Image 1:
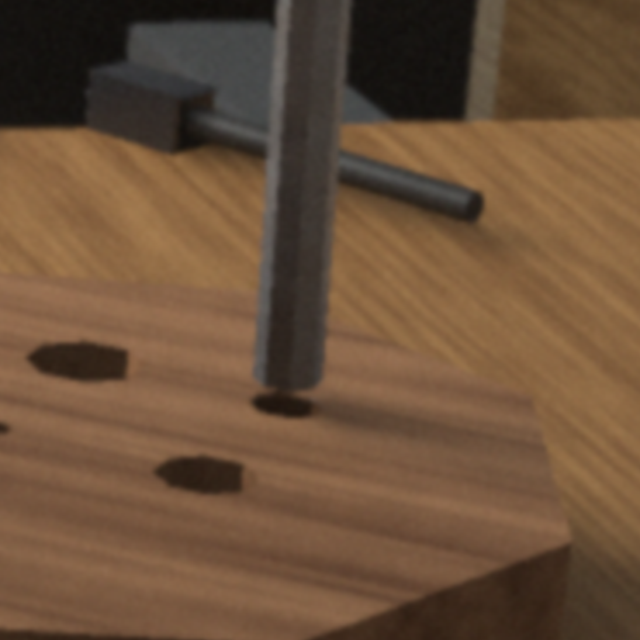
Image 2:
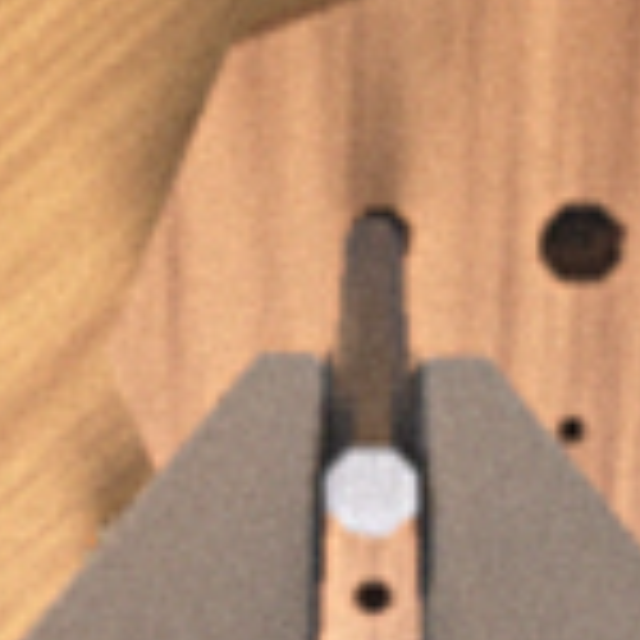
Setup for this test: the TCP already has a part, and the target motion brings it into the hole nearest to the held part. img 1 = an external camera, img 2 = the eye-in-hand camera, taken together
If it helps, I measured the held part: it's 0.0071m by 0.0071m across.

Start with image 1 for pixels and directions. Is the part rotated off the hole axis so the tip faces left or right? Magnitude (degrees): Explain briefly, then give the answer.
Tip at (287, 378)
30 mm back along its center line: (306, 117)
If it were straight, that would be at (313, 114)
The difference has a component of 7.1 px left
At about 9.41 px/mm, that's 7.1 / 9.41 = 0.8 mm
Its rear end leans asin(0.8 / 30) = 2° that way, so its tip points right
Answer: 2° right

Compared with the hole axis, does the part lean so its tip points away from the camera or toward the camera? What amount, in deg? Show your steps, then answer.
If it were straight, the part would be seen about 70° from end-on
It's seen about 68° from end-on
Its rear end leans 70 - 68 = 2° toward the camera, so its tip points away from the camera
Answer: 2° away
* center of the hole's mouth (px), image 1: (288, 404)
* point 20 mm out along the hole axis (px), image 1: (305, 229)
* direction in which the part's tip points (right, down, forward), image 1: [-0.08, 0.95, 0.30]
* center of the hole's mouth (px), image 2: (380, 237)
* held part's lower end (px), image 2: (373, 247)
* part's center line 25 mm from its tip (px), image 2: (372, 318)
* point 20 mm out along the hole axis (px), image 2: (372, 288)
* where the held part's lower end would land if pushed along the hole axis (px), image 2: (374, 241)
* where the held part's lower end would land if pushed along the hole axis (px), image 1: (285, 401)
